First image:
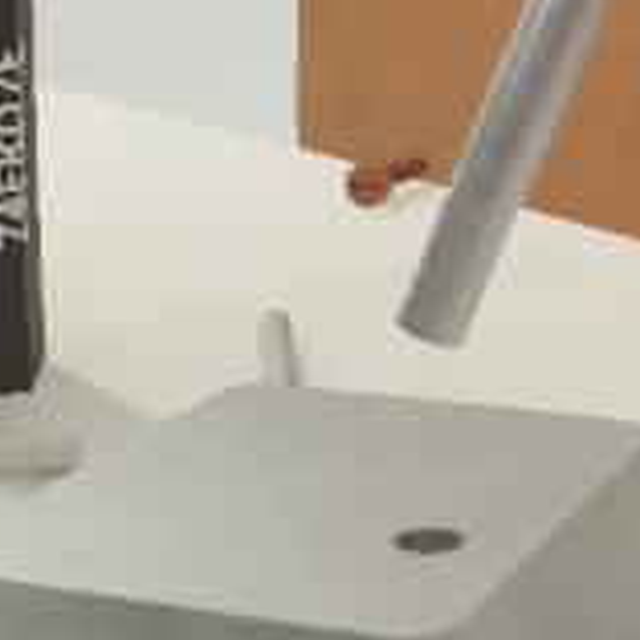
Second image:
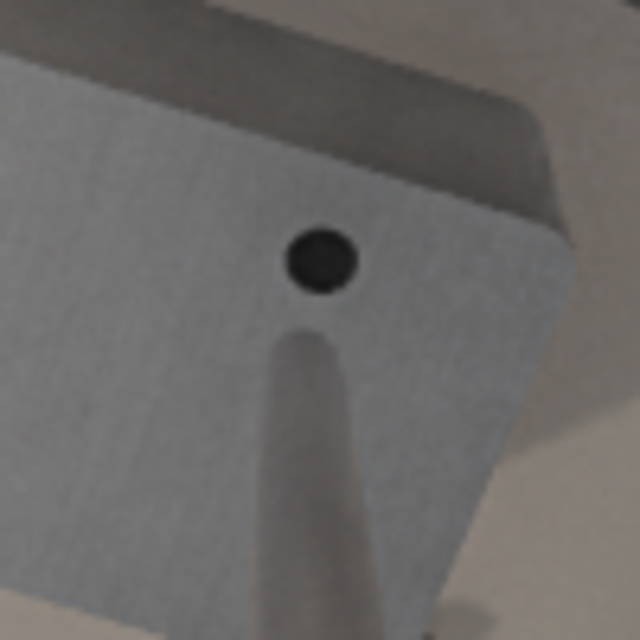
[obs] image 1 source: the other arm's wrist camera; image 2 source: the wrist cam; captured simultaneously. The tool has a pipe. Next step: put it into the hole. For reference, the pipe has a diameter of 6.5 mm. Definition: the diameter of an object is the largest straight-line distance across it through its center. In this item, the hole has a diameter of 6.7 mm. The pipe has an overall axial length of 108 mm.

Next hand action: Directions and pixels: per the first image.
Swing the pipe's rear end 21° left, pivoting on its tip. Move the pipe 2 mm closer to the camera. Then slide it straight in.
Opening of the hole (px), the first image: (429, 540)
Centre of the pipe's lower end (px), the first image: (428, 333)
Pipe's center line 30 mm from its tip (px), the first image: (559, 21)
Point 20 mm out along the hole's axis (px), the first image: (427, 327)
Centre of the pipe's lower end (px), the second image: (303, 369)
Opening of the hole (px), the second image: (321, 261)
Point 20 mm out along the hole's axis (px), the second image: (323, 375)
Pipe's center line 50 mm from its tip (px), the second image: (309, 496)
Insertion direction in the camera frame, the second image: [0.04, -0.31, 0.95]
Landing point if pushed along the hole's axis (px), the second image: (303, 261)
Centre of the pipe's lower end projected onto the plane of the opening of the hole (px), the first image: (430, 534)

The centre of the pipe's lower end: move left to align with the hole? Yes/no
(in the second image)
No

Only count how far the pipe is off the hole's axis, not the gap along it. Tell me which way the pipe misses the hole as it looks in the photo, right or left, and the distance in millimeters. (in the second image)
Left, 2 millimeters

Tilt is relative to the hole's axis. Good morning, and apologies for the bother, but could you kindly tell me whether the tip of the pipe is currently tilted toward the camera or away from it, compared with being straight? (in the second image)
Away

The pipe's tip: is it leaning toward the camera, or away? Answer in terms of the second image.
away
